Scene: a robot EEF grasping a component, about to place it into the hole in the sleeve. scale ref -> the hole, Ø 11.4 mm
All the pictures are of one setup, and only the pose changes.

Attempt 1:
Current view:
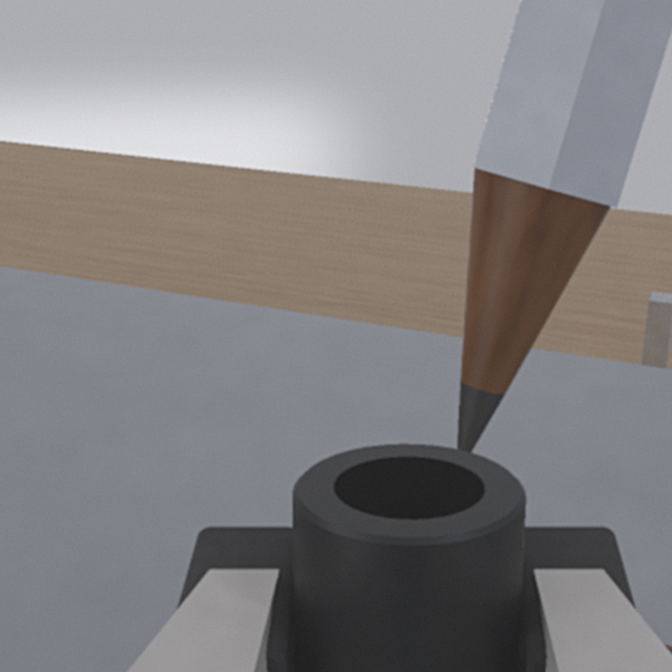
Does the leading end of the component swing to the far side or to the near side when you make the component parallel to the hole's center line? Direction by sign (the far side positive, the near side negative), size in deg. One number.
7

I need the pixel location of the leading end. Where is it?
(464, 449)

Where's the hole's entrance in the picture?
(409, 486)

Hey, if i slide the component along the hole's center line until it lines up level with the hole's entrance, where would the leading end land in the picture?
(461, 534)

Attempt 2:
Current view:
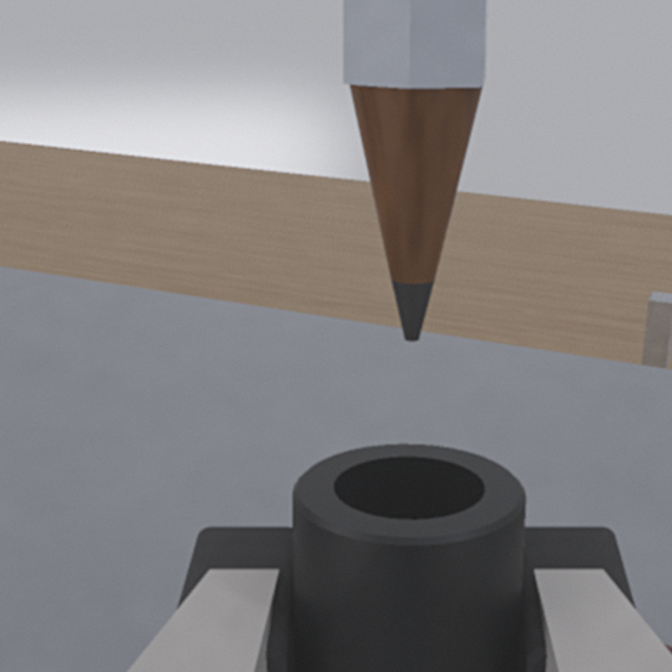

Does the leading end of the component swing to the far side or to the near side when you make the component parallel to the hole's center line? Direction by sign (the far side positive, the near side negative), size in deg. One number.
0

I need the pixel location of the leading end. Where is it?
(411, 339)

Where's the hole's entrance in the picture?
(409, 486)

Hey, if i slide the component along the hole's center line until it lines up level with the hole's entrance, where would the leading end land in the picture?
(409, 486)

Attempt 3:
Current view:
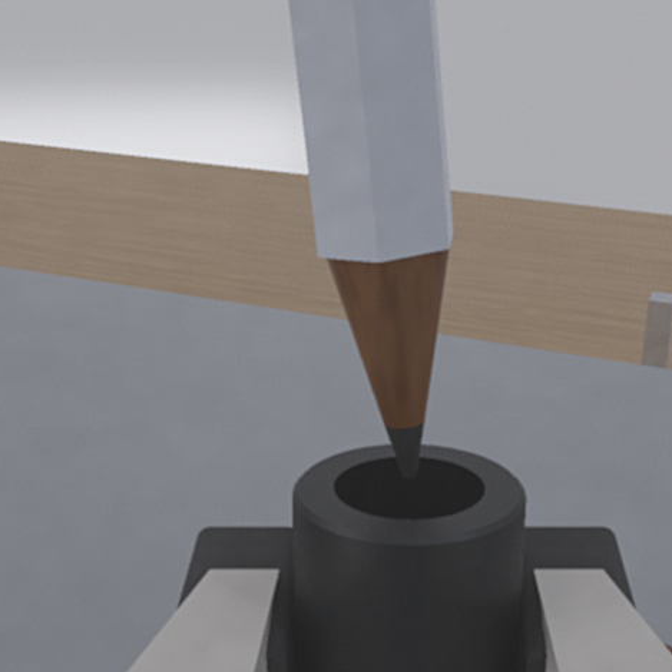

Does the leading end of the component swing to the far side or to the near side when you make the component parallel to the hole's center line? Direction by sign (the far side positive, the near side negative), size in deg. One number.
-1

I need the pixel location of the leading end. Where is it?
(409, 475)

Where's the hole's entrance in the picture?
(409, 486)

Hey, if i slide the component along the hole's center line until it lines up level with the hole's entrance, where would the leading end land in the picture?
(409, 477)

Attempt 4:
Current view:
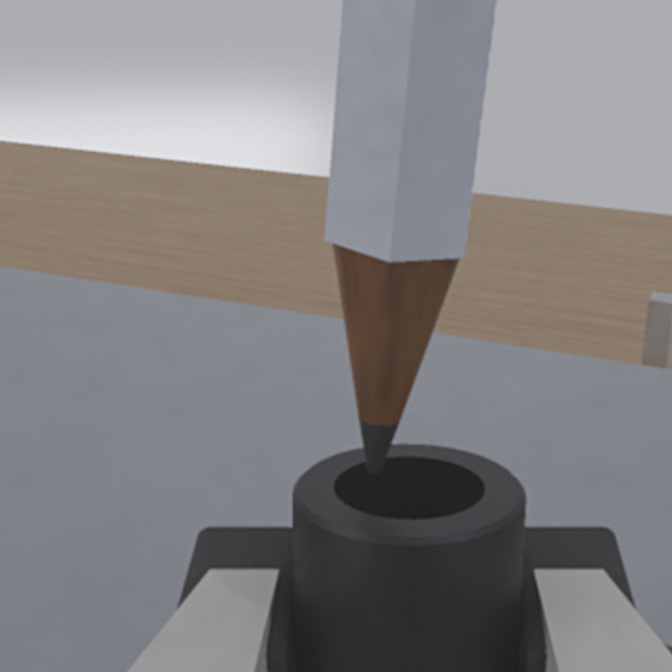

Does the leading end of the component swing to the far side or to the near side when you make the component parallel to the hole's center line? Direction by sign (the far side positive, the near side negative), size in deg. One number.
-6

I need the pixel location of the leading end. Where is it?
(374, 469)

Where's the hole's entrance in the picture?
(409, 486)

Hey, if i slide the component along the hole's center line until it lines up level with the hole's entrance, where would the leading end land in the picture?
(374, 490)

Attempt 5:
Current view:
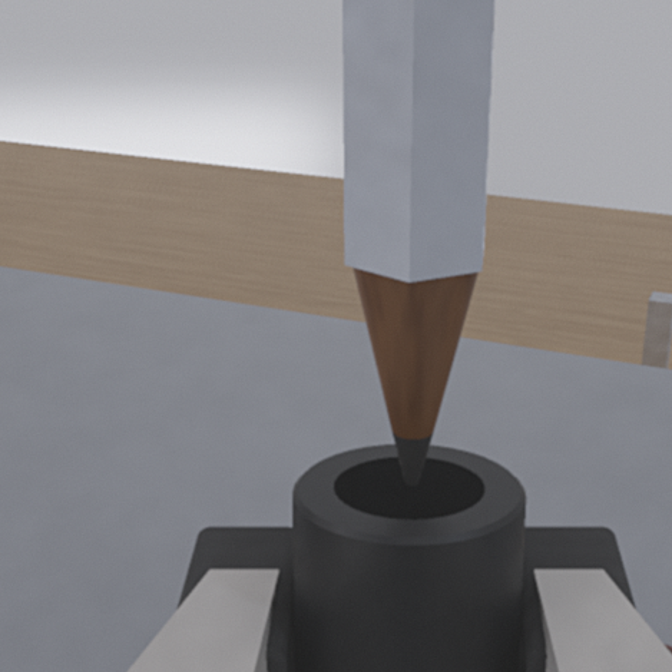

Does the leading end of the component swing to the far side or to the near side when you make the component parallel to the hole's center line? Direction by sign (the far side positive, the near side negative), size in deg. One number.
-7

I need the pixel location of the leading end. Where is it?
(411, 481)

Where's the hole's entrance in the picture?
(409, 486)

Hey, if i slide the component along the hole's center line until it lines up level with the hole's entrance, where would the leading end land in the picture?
(411, 484)

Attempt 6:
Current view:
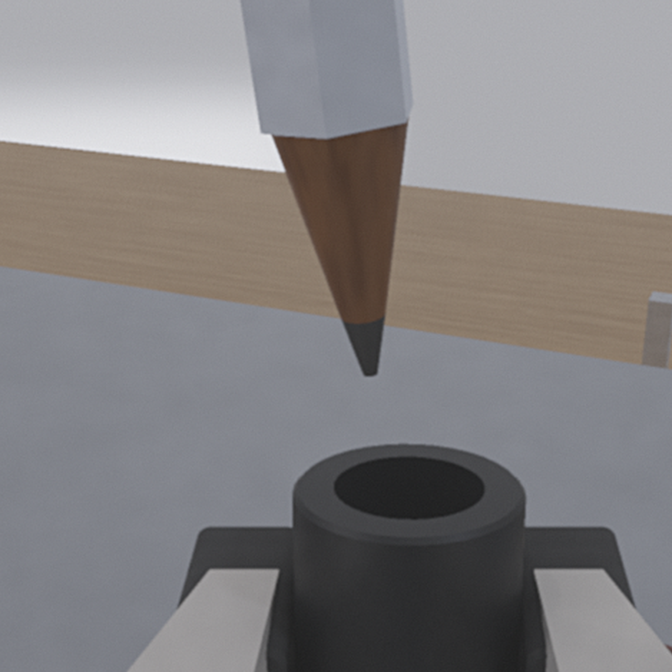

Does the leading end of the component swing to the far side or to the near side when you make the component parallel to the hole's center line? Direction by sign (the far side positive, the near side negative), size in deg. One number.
-6

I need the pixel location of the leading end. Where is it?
(370, 373)

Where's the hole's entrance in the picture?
(409, 486)

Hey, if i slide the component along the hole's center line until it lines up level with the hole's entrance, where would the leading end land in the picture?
(369, 500)

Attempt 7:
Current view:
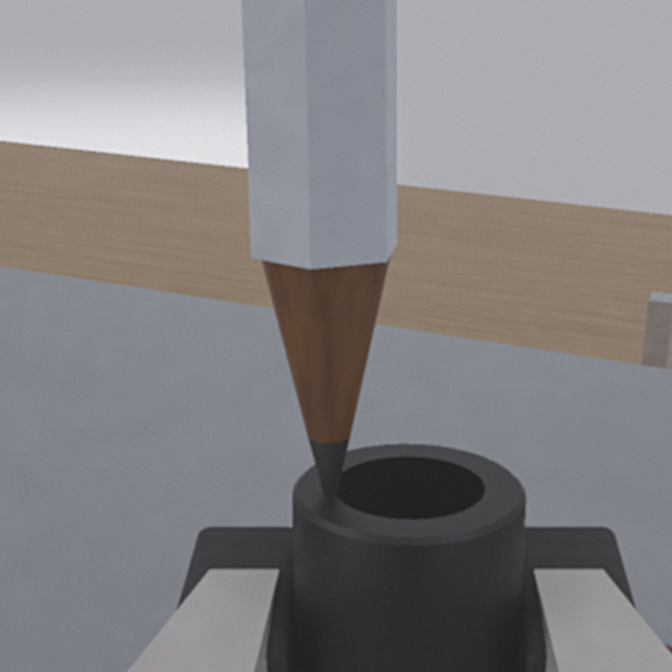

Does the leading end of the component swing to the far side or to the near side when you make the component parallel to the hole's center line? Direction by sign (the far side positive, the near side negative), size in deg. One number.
0

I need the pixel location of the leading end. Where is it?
(330, 491)

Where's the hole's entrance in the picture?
(409, 486)

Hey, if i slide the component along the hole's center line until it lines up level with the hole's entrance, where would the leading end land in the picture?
(330, 493)

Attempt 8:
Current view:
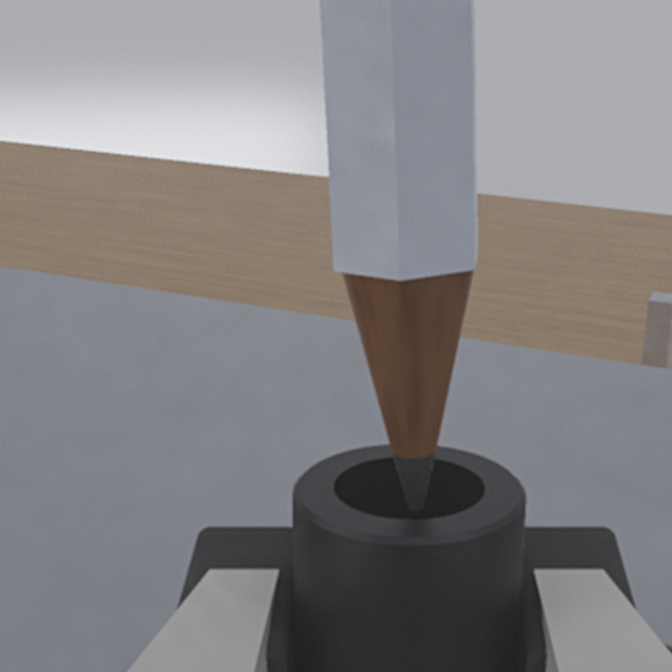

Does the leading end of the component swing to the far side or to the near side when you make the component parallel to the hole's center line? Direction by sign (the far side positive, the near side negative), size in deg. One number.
0

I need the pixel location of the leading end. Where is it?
(415, 507)

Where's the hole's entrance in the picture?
(409, 486)

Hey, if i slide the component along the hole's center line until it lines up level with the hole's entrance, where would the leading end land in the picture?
(415, 510)
